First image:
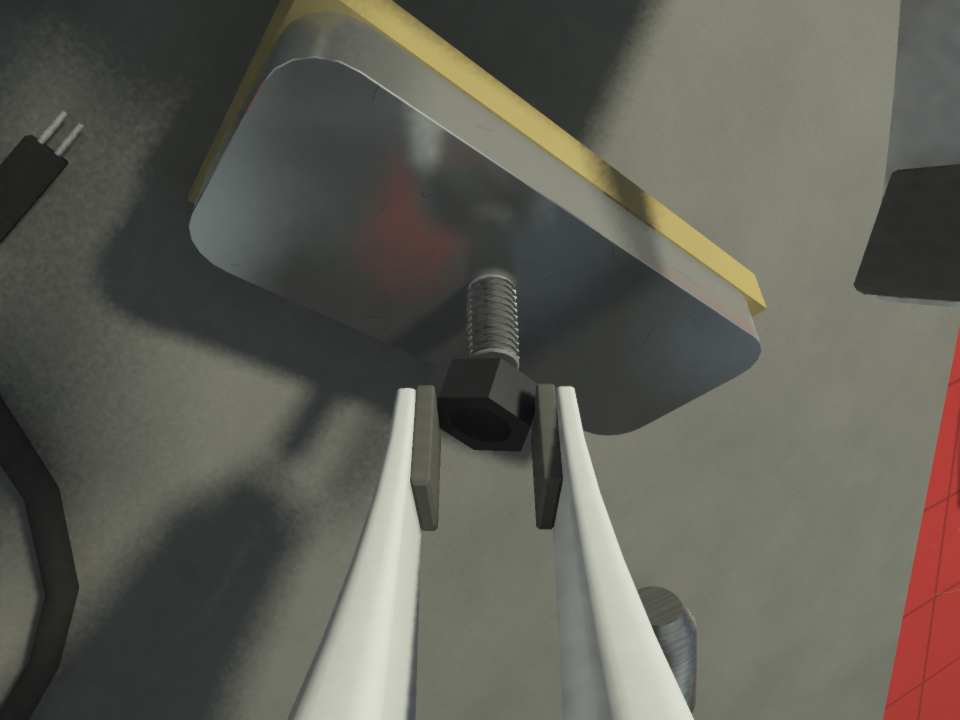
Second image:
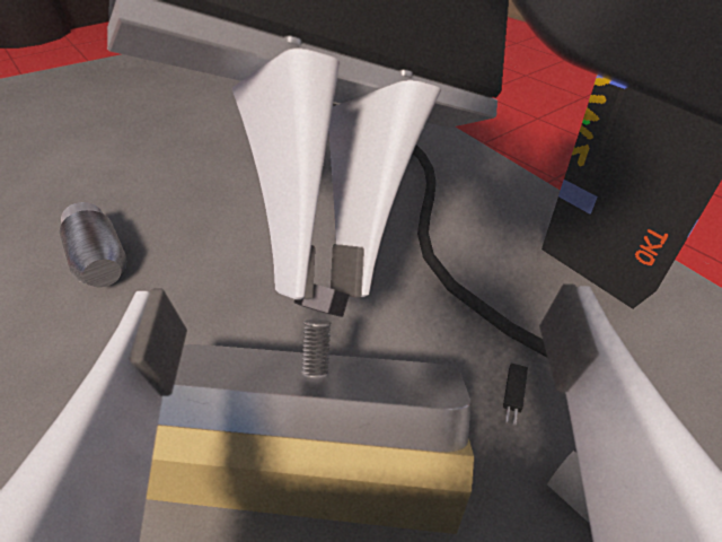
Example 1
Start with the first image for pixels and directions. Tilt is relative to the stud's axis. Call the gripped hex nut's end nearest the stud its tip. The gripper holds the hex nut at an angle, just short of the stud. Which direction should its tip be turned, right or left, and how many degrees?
Left, 16 degrees

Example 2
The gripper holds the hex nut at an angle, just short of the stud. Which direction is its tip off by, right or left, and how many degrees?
Right, 16 degrees

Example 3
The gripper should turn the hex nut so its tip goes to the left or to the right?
So the tip goes to the left.
